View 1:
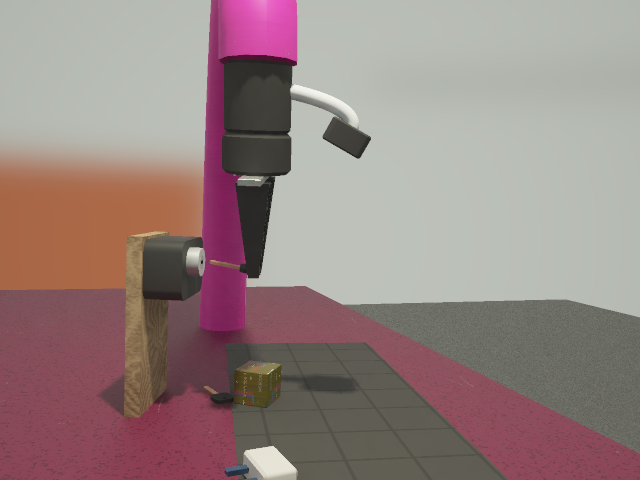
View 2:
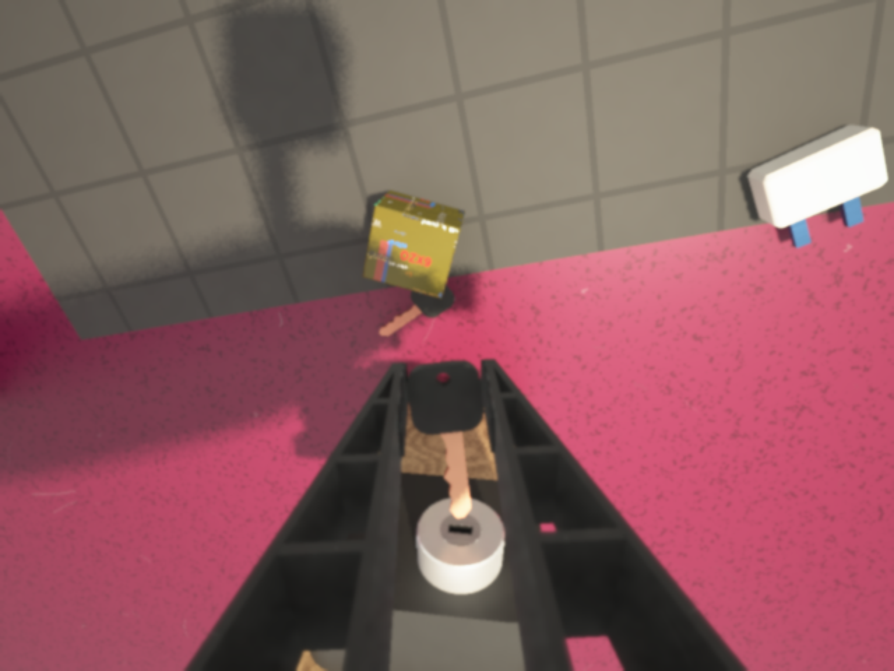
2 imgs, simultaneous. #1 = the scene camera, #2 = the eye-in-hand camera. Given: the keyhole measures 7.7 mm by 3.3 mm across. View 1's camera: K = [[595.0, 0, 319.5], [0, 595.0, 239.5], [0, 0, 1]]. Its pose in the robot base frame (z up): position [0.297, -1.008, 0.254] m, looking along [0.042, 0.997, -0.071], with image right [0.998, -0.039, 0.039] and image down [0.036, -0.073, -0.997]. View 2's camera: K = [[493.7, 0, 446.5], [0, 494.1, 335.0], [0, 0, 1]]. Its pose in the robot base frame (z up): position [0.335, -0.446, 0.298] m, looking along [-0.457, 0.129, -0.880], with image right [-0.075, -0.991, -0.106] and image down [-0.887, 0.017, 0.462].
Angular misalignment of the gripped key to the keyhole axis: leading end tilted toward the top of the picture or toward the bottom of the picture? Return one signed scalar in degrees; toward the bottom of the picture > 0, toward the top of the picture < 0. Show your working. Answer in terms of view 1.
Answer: Leading end at (209, 261)
50 mm back along its center line: (260, 271)
If it were straight, that would be at (261, 263)
The difference has a component of 8.0 px toward the bottom of the picture
At about 1.03 px/mm, that's 8.0 / 1.03 = 7.8 mm
Its rear end leans asin(7.8 / 50) = 9° that way, so its leading end points toward the top of the picture
=> -9
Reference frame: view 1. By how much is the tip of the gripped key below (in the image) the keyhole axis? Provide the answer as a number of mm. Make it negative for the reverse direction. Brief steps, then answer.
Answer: Leading end at (209, 261), keyhole at (201, 262)
Gap along the axis ≈ 7.8 mm
Pushed straight in, it lands at (202, 261)
Its miss has a component of 1.2 px toward the top of the picture
Scale that way ≈ 1.03 px/mm
Offset = 1.2 / 1.03 = 1.2 mm
=> -1.2
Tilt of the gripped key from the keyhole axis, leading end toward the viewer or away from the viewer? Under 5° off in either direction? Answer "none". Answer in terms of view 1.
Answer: toward
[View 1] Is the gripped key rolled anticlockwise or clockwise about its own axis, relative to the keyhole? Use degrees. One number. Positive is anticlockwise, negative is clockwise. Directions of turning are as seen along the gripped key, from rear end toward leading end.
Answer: 8
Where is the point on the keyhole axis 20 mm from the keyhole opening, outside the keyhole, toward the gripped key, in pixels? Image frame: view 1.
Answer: (222, 263)
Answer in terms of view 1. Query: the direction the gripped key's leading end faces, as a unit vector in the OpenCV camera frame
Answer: [-0.97, -0.20, -0.11]
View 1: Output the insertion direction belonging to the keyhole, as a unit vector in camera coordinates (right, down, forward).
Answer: [-1.00, -0.04, 0.04]
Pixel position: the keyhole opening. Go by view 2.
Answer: (460, 529)
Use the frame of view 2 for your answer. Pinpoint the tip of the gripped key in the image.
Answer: (460, 514)
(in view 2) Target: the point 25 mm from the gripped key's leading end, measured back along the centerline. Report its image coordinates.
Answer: (451, 443)
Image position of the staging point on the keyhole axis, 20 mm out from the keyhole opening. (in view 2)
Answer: (461, 482)
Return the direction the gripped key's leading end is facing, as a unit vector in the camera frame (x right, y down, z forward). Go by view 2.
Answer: [0.11, 0.95, 0.29]
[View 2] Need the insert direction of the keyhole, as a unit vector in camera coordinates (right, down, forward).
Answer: [-0.01, 0.88, 0.47]
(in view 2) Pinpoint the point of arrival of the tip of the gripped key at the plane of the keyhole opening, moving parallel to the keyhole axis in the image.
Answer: (459, 532)
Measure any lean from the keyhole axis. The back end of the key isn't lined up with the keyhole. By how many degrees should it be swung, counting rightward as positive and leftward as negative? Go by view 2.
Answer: +8°
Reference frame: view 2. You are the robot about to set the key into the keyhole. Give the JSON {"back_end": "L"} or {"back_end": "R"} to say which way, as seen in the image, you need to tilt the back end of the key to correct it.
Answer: {"back_end": "R"}
